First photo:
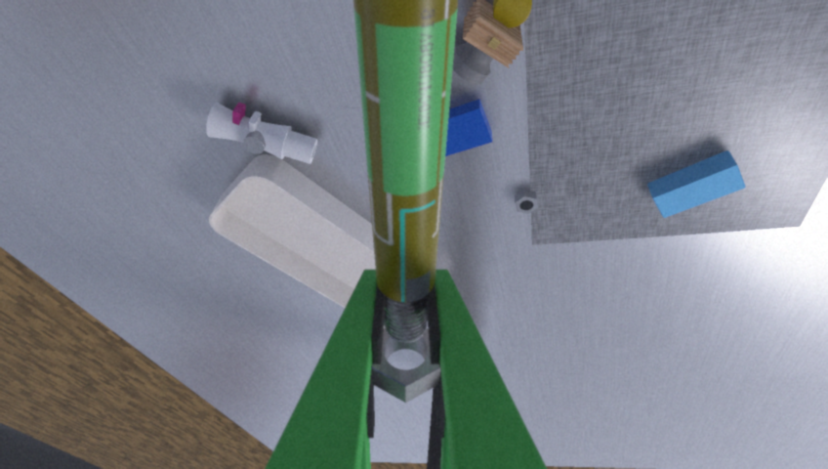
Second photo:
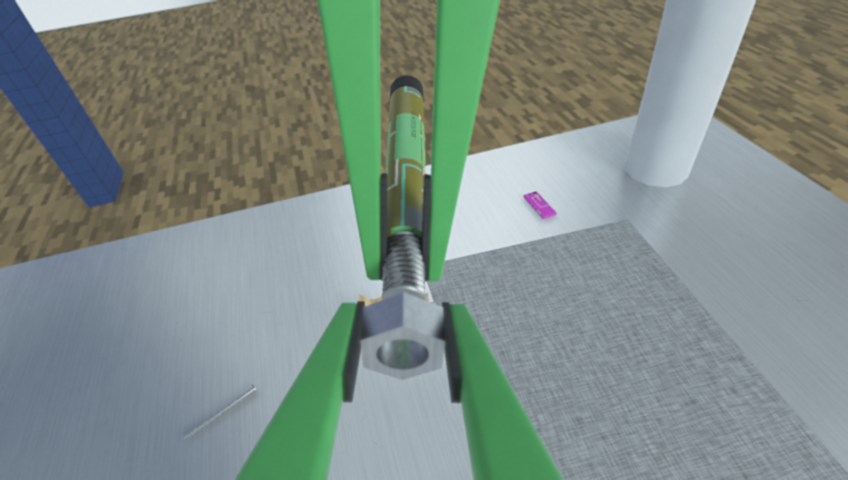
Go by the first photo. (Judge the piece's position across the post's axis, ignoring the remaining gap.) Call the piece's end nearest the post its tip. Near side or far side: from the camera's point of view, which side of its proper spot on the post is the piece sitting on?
Near side
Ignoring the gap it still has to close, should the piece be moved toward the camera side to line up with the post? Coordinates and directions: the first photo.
No
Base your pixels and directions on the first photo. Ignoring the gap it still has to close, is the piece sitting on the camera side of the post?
Yes
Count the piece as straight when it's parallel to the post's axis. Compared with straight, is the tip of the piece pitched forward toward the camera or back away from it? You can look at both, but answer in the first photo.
The tip is pitched back away from the camera.
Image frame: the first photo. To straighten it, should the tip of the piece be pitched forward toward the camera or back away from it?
The tip should be pitched forward toward the camera.
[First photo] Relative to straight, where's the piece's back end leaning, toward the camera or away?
It's leaning toward the camera.
